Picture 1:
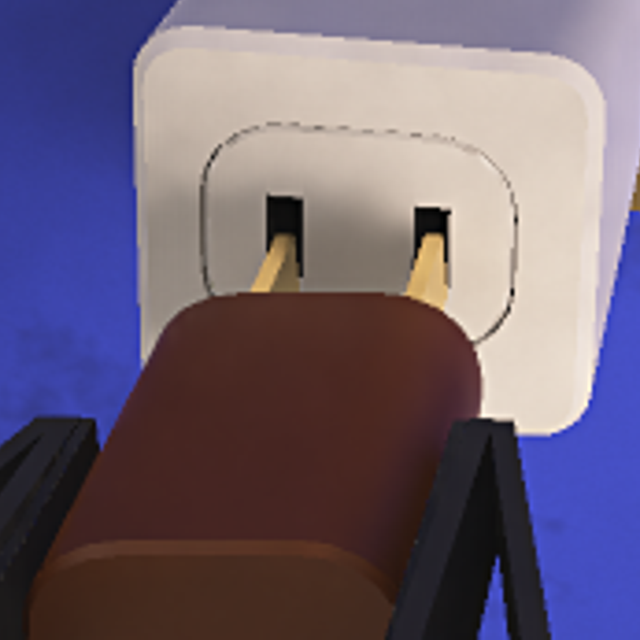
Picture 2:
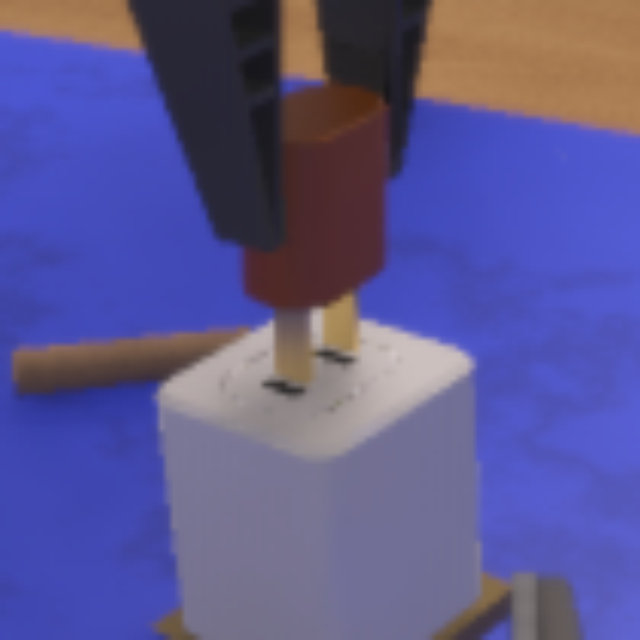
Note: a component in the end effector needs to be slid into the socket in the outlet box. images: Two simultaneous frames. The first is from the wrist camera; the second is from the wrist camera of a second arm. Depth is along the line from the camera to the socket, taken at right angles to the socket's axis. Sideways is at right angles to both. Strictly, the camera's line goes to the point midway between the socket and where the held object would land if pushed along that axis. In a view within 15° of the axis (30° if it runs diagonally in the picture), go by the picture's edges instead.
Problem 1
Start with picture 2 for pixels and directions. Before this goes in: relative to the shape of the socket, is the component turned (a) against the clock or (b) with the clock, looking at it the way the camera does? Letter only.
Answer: a
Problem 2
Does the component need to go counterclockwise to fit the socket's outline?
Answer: No
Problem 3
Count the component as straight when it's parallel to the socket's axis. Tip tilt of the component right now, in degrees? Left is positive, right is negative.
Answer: +2°
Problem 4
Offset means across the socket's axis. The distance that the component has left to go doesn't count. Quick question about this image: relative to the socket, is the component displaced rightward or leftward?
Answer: It's displaced rightward.
